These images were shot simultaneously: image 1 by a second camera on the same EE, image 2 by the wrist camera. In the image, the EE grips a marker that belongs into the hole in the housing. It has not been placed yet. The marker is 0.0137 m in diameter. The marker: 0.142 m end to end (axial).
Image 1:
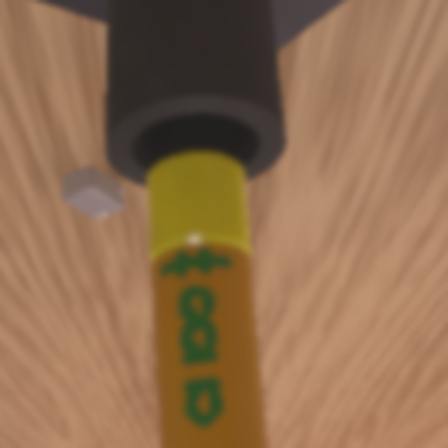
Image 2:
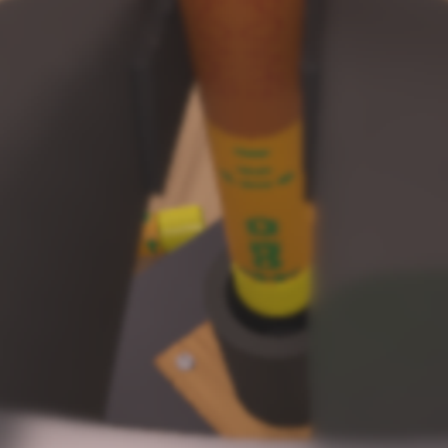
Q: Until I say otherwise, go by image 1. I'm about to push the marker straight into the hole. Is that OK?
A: Yes. It's lined up and straight, so push it straight in.
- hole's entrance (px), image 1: [196, 149]
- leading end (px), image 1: [195, 172]
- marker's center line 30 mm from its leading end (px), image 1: [208, 376]
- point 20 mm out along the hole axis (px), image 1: [203, 276]
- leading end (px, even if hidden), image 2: [277, 282]
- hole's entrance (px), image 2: [276, 291]
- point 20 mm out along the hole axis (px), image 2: [270, 244]
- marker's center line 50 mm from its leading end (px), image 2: [258, 130]
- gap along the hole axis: 3.9 mm
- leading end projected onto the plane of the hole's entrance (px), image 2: [278, 290]
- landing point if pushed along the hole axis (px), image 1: [194, 150]

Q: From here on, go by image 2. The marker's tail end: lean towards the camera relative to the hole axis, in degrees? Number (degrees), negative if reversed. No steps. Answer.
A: 0

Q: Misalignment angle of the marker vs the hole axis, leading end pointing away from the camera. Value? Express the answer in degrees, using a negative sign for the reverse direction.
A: 0
